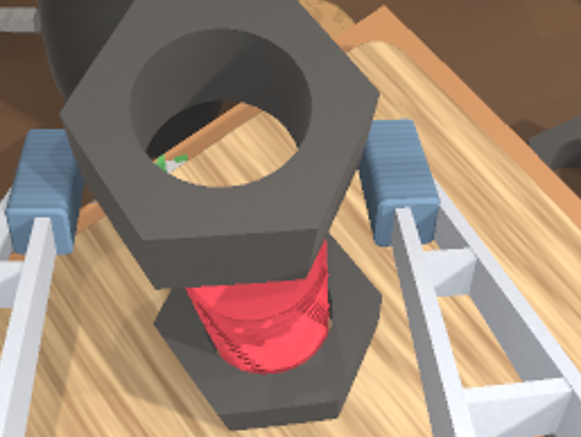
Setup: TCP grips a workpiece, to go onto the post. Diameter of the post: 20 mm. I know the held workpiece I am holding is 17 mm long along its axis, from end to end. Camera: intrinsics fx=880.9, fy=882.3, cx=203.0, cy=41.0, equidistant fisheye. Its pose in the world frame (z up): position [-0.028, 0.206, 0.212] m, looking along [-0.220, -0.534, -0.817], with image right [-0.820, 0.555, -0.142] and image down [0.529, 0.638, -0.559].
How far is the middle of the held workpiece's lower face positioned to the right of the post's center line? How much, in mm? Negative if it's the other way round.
-0.8

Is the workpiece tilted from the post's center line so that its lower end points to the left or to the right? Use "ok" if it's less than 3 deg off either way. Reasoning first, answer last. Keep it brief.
Lower end at [222, 169]
10 mm back along its center line: [221, 132]
If it were straight, that would be at [211, 133]
The difference has a component of 9.1 px to the right
At about 8.3 px/mm, that's 9.1 / 8.3 = 1.1 mm
Its rear end leans asin(1.1 / 10) = 6° that way, so its lower end points to the left
Answer: left

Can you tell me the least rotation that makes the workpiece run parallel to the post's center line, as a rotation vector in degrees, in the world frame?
[4, 5, 0]

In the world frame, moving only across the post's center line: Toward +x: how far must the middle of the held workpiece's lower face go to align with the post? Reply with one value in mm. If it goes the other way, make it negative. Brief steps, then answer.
Move to the right ≈ 0.8 mm, along [-0.93, 0.36, 0.00]
Move away from the viewer ≈ -10.0 mm, along [-0.36, -0.93, 0.00]
x: 0.8 × -0.93 + -10.0 × -0.36 = 2.9 mm
Answer: 2.9

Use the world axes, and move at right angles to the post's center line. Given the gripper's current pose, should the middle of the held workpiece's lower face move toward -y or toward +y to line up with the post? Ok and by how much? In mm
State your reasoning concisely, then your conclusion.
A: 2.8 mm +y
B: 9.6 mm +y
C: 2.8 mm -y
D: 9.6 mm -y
Move to the right ≈ 0.8 mm, along [-0.93, 0.36, 0.00]
Move away from the viewer ≈ -10.0 mm, along [-0.36, -0.93, 0.00]
y: 0.8 × 0.36 + -10.0 × -0.93 = 9.6 mm
Answer: B

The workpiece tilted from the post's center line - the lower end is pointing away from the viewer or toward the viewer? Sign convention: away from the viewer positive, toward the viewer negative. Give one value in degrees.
2

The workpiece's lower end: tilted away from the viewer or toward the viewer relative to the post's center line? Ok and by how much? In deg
2 deg away

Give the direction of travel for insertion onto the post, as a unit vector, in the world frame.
[0.00, 0.00, -1.00]

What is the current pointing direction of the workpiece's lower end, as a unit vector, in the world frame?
[0.09, -0.07, -0.99]

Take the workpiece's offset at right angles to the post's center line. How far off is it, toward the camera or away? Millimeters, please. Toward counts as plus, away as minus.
-10.0 mm
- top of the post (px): [250, 248]
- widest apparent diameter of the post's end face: 139 px
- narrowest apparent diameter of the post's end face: 128 px
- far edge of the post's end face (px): [233, 188]
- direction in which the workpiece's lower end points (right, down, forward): [0.03, 0.56, 0.83]
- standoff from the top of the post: 4.6 mm
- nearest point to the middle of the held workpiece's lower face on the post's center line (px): [246, 235]
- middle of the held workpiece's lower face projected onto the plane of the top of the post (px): [226, 184]
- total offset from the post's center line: 10.0 mm
